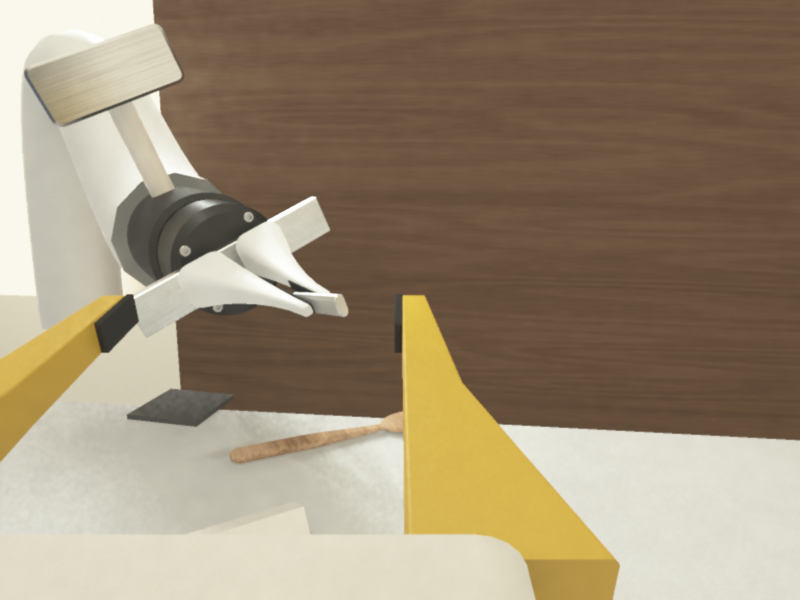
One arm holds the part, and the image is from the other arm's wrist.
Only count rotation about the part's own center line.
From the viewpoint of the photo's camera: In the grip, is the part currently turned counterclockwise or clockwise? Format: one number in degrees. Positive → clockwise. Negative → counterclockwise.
9.4
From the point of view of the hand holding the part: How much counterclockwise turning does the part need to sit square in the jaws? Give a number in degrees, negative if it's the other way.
-9.4
